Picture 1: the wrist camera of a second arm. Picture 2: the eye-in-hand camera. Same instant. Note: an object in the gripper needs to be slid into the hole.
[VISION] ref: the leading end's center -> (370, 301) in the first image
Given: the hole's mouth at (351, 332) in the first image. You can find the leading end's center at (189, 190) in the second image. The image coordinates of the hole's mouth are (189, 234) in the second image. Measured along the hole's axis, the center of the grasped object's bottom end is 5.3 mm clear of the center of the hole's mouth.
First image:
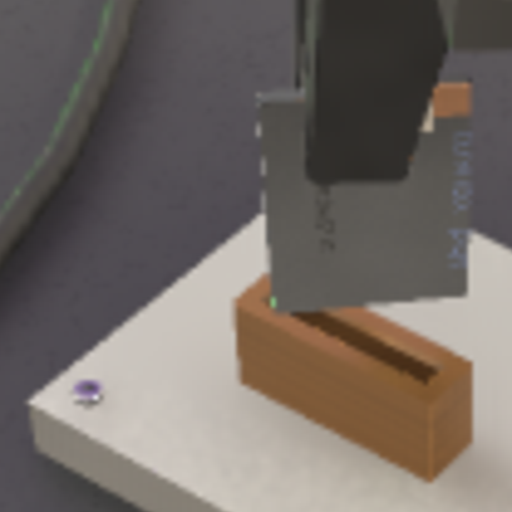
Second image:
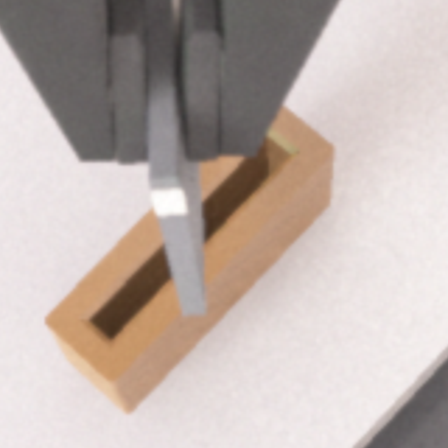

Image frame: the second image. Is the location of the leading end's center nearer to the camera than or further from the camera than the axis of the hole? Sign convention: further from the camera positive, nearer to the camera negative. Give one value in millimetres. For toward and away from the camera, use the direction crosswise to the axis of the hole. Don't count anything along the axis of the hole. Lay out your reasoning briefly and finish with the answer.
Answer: The second image: leading end at (189, 190), hole at (189, 234)
The first image: leading end at (370, 301), hole at (351, 332)
Let g be the gap along the axis, d the offset away from the second image's camera, and s the offset to the right in the second image
s ≈ 0.8 mm
In the second image it looks 3.9 mm out along the axis: 0.35 g + 0.94 d - 0.01 s = 3.9
In the first image it looks 3.8 mm out along the axis: 0.74 g + 0.17 d - 0.65 s = 3.8
Solving: g = 5.3 mm, d = 2.2 mm
Answer: 2.2
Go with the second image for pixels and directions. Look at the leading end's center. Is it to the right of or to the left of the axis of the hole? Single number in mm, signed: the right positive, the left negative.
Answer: 0.8
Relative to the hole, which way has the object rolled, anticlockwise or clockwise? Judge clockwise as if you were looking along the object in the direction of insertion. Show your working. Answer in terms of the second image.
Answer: Across its leading end, its midline runs from (178, 191) to (201, 189)
Matched to the hole, that would run from (181, 183) to (198, 197)
So it's rolled about 45° anticlockwise
Answer: Anticlockwise
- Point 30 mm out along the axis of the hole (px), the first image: (344, 139)
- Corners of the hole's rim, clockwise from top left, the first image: (265, 299), (280, 286), (440, 366), (425, 380)
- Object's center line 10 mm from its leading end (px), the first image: (368, 238)
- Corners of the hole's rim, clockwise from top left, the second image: (267, 132), (290, 151), (110, 339), (87, 318)
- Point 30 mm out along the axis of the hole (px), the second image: (161, 97)
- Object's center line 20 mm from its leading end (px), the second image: (172, 95)
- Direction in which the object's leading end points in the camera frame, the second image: [0.13, 0.22, 0.97]
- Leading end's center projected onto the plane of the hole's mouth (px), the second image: (193, 211)
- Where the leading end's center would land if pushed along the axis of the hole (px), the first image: (371, 333)
